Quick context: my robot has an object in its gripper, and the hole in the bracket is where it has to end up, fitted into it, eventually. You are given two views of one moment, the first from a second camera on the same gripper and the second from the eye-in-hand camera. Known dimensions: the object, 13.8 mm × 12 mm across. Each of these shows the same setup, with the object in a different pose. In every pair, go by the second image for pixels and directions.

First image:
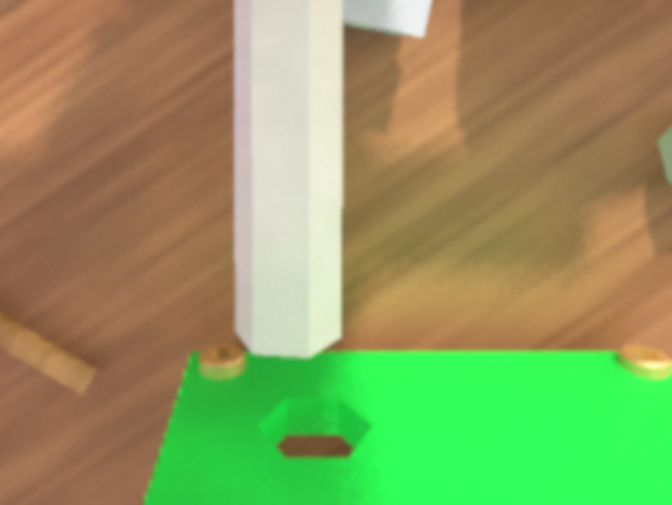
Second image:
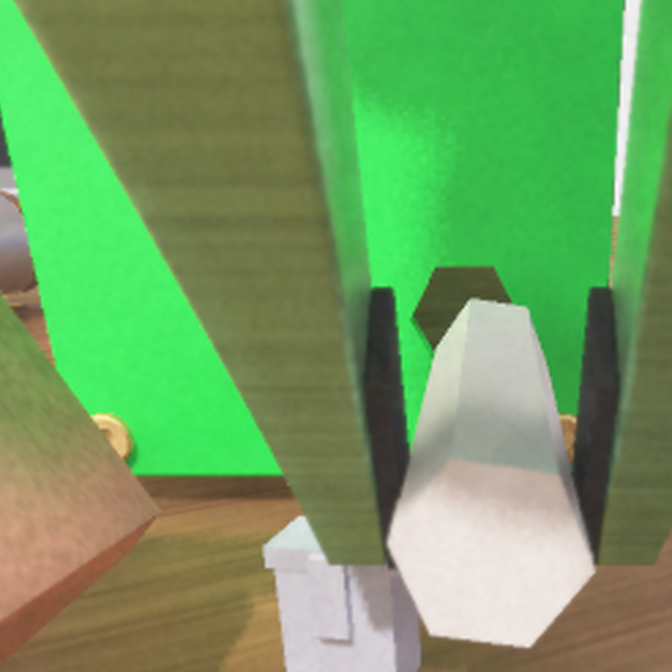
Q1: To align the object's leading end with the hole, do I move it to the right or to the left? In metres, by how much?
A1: 0.0035 m left
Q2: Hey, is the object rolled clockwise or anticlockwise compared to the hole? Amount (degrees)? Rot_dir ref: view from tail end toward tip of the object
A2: 8 degrees clockwise

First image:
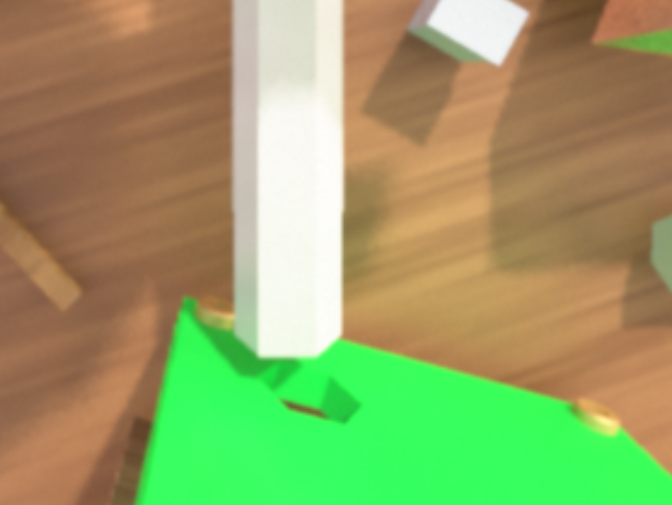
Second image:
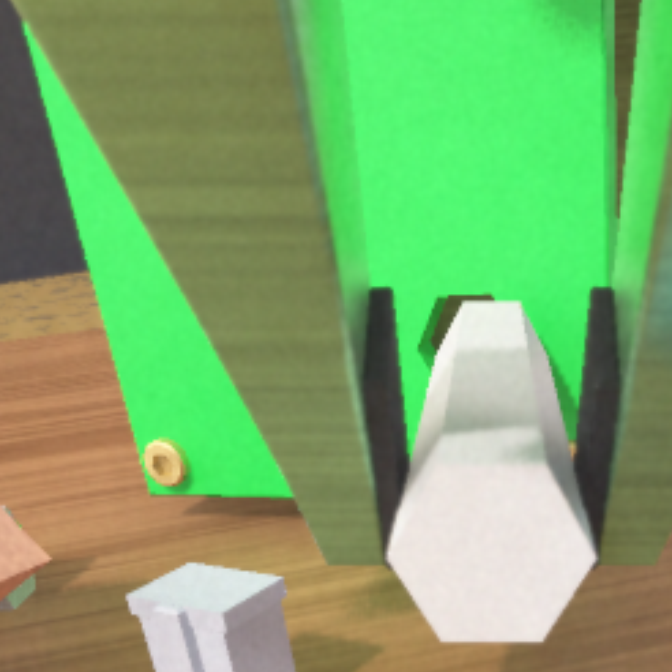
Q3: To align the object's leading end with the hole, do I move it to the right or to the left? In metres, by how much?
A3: 0.0052 m left
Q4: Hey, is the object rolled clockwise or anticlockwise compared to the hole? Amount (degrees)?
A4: 4 degrees clockwise
